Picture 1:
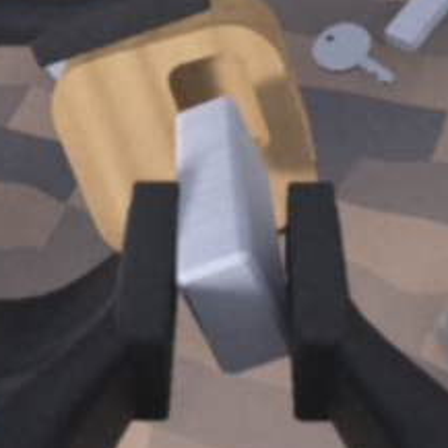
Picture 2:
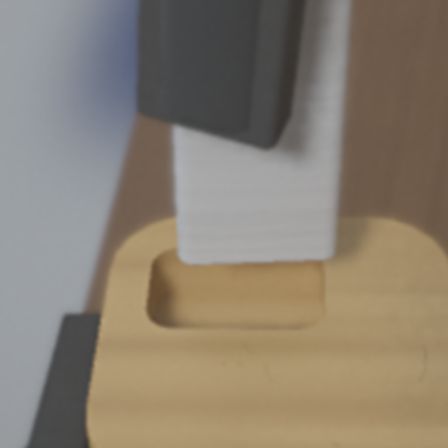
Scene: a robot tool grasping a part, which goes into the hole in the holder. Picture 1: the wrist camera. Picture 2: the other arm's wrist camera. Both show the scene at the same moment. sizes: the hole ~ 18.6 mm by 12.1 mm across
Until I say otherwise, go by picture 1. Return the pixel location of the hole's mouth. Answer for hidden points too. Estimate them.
[219, 111]
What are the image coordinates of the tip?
[222, 145]
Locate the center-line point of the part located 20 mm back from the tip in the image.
[229, 219]
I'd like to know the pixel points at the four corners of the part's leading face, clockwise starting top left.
[180, 115], [228, 97], [263, 174], [216, 191]
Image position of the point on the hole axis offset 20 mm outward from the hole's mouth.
[218, 178]
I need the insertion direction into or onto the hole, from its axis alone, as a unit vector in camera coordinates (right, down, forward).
[-0.02, -0.40, 0.92]
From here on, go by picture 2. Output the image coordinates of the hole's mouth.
[236, 287]
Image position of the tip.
[255, 238]
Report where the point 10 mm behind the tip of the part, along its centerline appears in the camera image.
[256, 158]
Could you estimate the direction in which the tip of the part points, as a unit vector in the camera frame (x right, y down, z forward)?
[-0.03, 0.79, 0.61]
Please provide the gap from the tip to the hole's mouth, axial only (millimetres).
7.0
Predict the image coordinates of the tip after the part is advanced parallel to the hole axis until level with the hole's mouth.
[256, 288]
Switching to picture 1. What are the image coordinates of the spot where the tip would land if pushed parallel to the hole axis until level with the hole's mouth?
[222, 122]
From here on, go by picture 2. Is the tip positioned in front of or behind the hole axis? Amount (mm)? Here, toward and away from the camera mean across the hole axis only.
0.2 mm in front
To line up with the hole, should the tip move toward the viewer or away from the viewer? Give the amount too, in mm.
0.2 mm away
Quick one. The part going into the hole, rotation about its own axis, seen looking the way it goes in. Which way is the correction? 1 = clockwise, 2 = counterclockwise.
1
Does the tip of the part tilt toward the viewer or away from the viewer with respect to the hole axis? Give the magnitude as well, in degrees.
2.4° toward
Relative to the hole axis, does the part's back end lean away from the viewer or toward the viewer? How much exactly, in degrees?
2.4° away
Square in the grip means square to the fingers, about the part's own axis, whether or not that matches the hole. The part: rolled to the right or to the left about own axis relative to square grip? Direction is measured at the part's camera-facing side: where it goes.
Right
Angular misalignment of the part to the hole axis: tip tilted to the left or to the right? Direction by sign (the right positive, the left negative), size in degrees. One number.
-1.0
